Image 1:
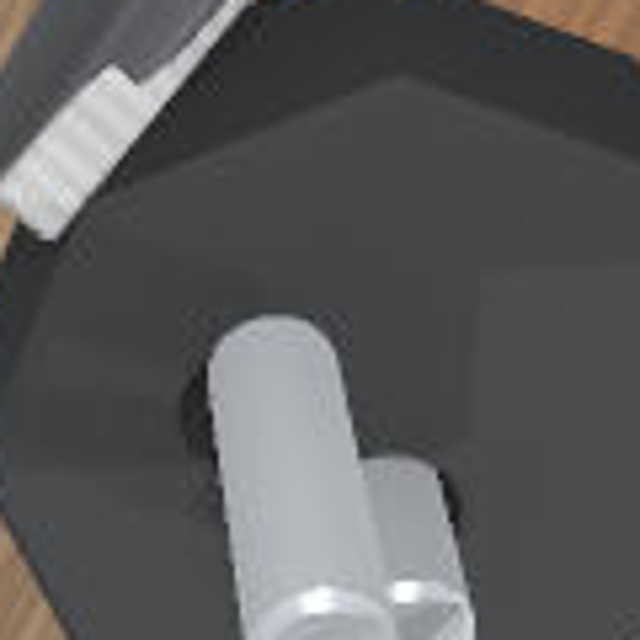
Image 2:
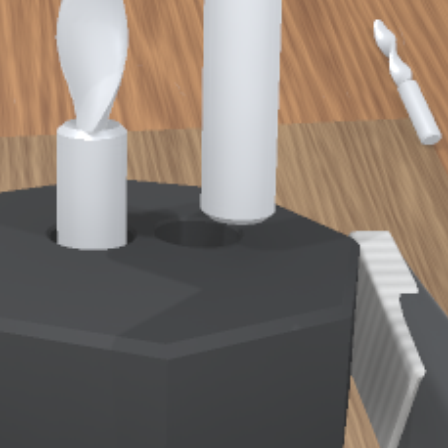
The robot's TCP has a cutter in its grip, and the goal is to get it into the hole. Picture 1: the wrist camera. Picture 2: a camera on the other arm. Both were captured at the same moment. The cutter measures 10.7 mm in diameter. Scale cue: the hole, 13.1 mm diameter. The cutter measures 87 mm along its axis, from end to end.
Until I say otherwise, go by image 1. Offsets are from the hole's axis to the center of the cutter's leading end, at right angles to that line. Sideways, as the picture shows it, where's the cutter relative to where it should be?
Too far right
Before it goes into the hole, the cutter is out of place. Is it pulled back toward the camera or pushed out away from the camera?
Pulled back
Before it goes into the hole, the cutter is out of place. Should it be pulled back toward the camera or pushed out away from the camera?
Pushed out
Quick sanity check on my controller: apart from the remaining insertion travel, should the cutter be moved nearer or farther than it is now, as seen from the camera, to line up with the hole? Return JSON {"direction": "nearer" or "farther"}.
{"direction": "farther"}
